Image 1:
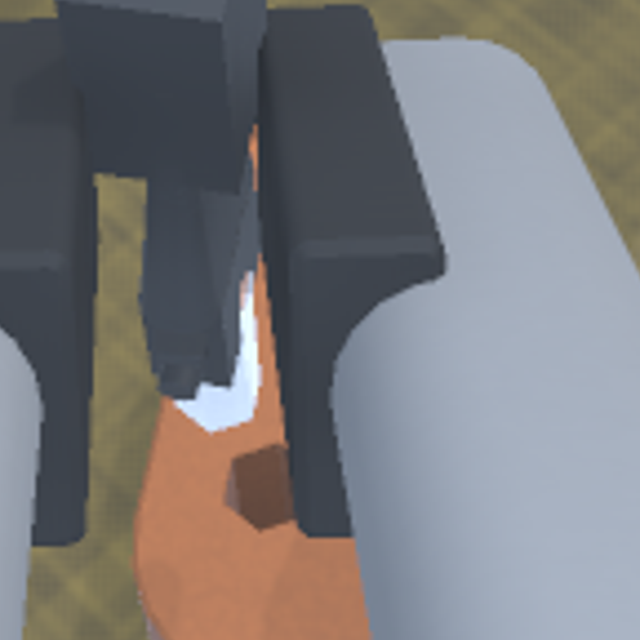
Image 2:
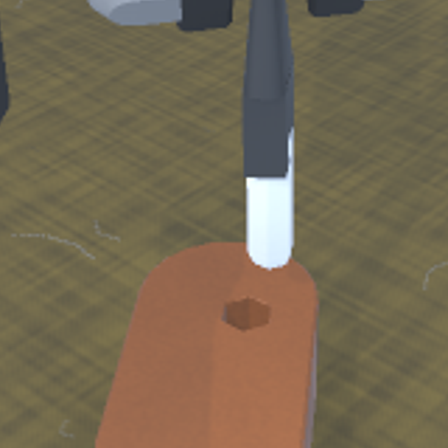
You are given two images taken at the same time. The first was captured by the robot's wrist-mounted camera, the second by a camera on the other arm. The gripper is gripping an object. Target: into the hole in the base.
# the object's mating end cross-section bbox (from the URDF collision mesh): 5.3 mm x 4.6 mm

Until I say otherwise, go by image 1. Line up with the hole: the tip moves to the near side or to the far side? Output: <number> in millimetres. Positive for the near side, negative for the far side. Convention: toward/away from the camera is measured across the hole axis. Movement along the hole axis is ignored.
2.1
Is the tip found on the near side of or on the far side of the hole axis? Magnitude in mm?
2.1 mm to the far side
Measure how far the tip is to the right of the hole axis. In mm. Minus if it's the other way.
-2.4
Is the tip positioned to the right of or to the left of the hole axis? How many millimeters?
2.4 mm left
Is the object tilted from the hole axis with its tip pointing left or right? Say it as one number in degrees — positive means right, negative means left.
0
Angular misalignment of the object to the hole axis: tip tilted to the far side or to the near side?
Far side
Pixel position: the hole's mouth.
[269, 486]
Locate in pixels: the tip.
[219, 401]
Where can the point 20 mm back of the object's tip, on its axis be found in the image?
[200, 255]
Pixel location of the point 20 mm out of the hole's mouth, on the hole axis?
[252, 342]
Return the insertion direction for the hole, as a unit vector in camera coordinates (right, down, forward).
[0.14, 0.51, 0.85]
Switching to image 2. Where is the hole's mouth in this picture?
[246, 313]
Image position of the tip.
[270, 259]
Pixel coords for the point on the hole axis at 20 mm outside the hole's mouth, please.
[245, 165]
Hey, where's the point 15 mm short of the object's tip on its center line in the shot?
[269, 140]
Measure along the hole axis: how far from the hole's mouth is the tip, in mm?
8.8 mm
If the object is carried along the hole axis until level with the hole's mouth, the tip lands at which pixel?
[270, 321]
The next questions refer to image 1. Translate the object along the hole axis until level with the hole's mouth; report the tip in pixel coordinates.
[228, 461]
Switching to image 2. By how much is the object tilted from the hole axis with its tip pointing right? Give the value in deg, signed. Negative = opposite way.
1
